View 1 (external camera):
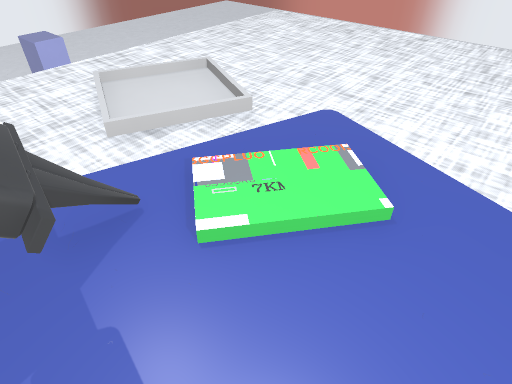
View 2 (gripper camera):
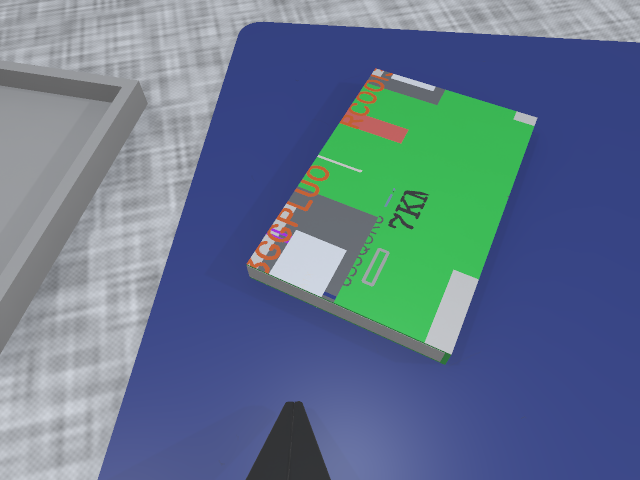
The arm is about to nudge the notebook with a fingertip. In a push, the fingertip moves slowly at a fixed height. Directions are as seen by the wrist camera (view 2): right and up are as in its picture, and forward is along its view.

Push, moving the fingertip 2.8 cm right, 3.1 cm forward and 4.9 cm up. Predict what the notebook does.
It slides along with almost no turn.
